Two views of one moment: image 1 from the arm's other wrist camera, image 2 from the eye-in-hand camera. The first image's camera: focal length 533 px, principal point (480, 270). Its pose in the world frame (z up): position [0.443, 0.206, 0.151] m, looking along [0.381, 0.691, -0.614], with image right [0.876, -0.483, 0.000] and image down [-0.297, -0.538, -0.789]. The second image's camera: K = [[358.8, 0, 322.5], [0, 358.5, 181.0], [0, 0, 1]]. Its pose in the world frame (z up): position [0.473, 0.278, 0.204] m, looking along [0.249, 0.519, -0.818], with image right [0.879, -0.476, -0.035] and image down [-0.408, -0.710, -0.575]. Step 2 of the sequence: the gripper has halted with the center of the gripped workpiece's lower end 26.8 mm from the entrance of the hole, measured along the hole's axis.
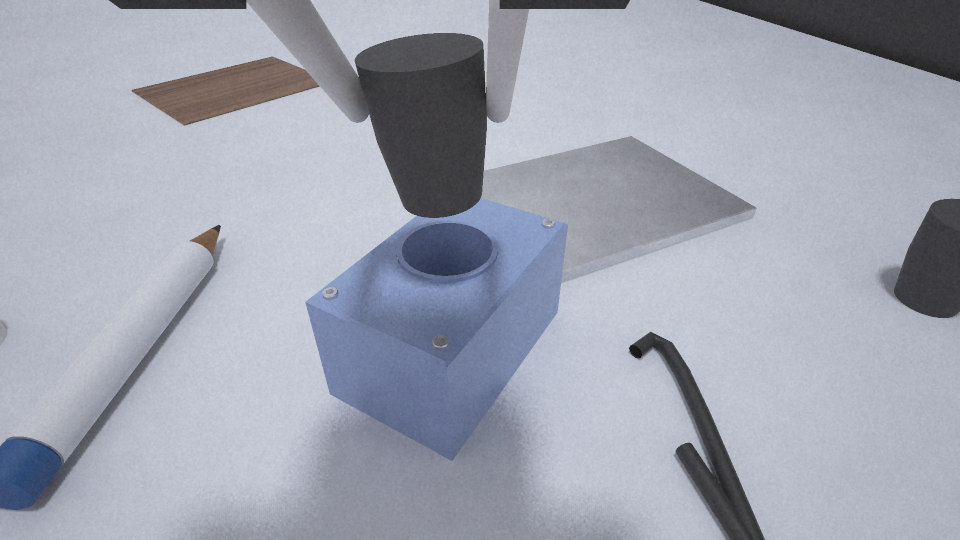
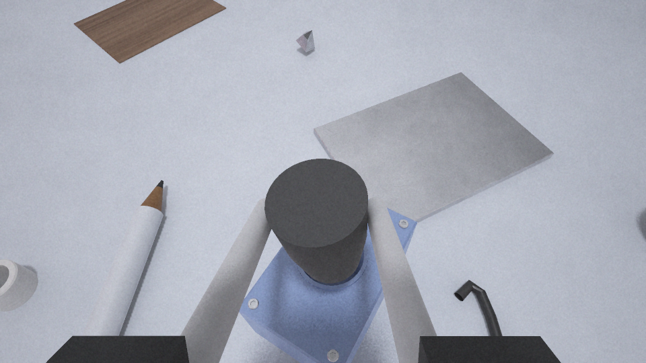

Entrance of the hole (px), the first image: (447, 247)
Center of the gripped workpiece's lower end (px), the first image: (442, 196)
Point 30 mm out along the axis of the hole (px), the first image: (443, 167)
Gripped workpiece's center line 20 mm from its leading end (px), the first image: (431, 130)
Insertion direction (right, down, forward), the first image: [0.00, 0.79, 0.61]
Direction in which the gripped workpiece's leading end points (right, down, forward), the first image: [0.10, 0.79, 0.61]
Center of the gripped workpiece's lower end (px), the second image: (330, 254)
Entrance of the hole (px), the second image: (331, 253)
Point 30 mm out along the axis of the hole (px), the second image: (330, 223)
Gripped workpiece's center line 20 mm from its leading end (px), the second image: (324, 230)
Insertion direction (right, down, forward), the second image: [0.04, 0.57, 0.82]
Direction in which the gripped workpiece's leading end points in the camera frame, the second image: [0.13, 0.57, 0.81]
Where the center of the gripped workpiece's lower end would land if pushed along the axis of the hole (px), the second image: (331, 278)
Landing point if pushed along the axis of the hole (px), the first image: (445, 269)
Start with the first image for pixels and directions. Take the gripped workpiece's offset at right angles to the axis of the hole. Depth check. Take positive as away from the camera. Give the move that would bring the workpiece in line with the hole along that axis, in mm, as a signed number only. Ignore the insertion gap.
+12
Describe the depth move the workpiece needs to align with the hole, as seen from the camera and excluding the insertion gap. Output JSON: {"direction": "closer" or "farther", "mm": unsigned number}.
{"direction": "farther", "mm": 12}
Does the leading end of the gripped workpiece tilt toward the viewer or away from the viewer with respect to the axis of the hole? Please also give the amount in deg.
1 degree toward
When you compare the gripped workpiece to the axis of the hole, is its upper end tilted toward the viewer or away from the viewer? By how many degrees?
1 degree away
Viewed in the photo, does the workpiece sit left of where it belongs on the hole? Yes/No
Yes
